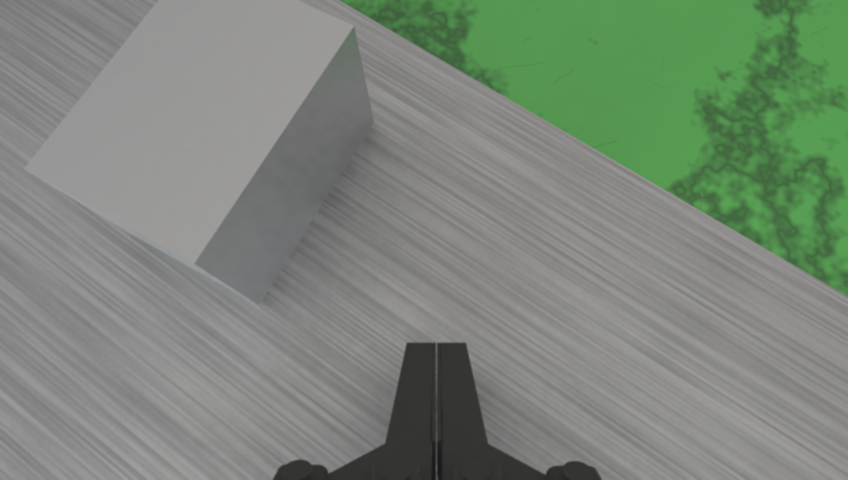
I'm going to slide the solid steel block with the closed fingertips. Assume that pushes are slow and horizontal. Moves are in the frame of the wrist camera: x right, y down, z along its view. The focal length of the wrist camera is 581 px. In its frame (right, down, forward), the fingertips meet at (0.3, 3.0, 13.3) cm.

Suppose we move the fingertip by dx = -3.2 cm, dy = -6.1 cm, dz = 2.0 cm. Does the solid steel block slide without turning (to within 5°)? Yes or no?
No

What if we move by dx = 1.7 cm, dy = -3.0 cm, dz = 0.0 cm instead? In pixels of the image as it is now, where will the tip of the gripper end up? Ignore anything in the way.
(511, 243)

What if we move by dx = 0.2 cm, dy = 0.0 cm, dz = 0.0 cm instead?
(446, 372)
